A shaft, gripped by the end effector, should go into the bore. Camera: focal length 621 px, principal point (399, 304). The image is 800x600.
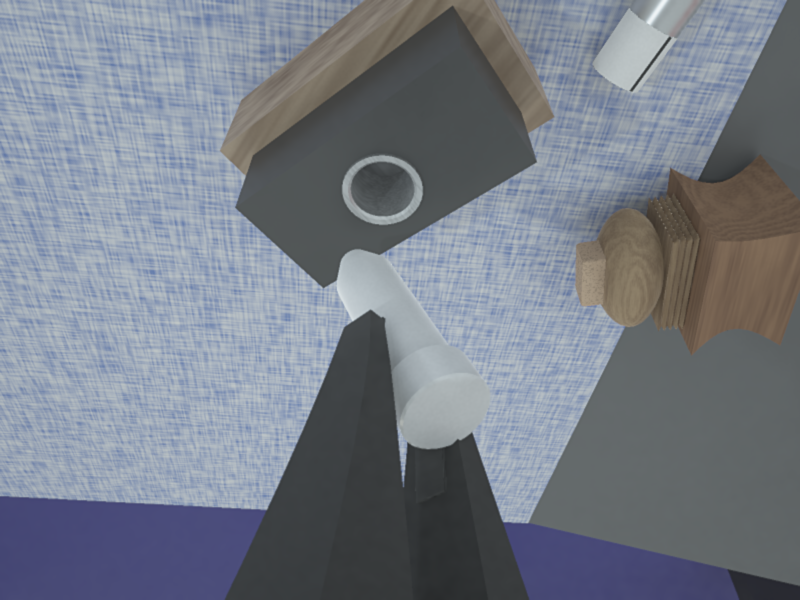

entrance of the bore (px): (382, 191)
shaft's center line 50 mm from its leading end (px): (422, 372)
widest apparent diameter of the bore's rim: 64 px
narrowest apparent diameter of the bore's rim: 54 px
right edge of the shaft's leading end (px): (370, 261)
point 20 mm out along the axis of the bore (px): (380, 234)
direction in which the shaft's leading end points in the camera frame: [-0.35, -0.53, 0.77]
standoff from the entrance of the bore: 12.0 mm
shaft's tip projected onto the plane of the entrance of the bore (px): (357, 237)
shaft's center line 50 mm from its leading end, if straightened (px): (343, 405)
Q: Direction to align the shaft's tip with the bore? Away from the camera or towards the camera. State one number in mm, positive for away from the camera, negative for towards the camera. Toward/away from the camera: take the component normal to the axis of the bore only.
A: -16.5
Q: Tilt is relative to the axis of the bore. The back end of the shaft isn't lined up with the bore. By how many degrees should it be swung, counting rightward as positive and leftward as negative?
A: -19°
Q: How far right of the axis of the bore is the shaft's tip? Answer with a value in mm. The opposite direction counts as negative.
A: -6.3
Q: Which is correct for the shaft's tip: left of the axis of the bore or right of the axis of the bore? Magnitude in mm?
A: left, 6.3 mm
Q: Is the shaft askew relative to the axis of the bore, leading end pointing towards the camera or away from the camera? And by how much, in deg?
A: away, 10°
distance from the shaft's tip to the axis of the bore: 17.7 mm
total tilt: 22°
